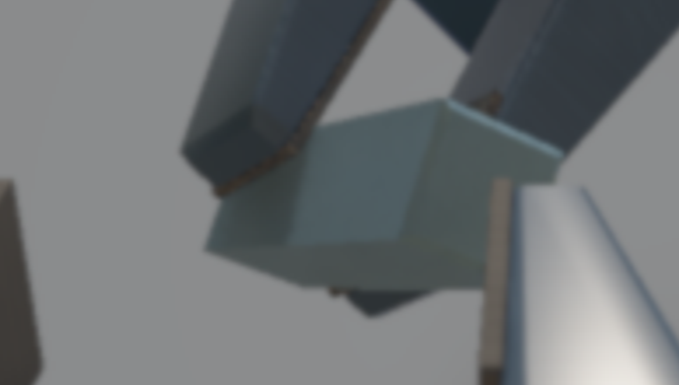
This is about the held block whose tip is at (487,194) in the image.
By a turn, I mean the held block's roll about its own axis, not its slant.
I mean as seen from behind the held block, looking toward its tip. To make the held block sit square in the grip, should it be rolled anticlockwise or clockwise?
anticlockwise
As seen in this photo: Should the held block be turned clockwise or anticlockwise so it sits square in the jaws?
clockwise
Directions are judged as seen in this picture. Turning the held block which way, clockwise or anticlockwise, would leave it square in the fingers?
clockwise
